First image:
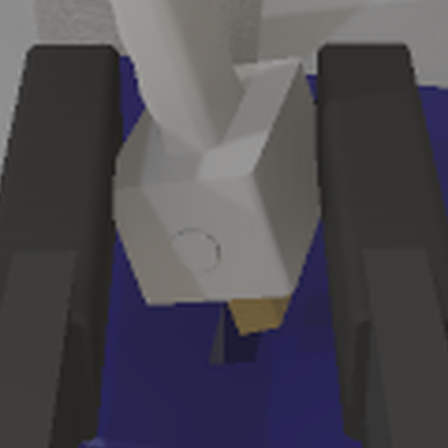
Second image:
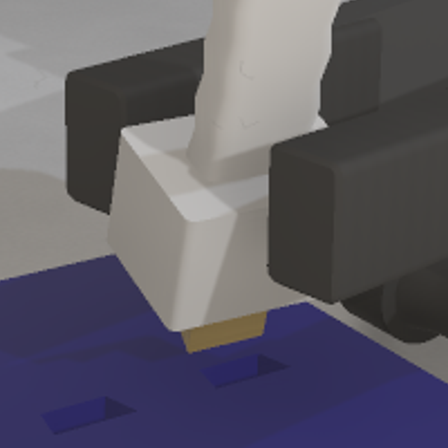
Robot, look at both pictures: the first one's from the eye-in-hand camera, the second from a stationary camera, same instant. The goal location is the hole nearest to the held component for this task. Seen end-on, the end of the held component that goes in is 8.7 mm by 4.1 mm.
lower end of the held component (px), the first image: (270, 306)
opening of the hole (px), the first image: (238, 333)
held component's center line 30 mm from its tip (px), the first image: (181, 56)
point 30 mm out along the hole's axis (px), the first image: (238, 93)
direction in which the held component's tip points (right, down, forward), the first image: [0.29, 0.88, 0.37]
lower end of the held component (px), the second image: (216, 332)
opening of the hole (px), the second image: (241, 369)
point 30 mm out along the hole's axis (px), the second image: (246, 92)
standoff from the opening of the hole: 3 mm
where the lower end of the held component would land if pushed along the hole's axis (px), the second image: (215, 361)
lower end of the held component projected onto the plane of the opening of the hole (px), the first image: (269, 329)
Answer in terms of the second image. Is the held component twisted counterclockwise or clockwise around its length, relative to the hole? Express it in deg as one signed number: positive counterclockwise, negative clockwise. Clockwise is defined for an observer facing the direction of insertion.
-5
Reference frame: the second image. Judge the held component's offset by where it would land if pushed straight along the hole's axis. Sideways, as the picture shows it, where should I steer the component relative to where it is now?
Further right
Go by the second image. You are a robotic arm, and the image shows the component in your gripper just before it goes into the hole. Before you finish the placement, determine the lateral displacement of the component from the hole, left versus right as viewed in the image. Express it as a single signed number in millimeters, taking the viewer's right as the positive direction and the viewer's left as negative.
-3 mm
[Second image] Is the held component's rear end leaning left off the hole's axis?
no
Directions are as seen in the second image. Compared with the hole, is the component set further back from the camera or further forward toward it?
Further back
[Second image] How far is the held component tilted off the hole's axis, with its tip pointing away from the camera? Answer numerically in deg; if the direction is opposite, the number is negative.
16
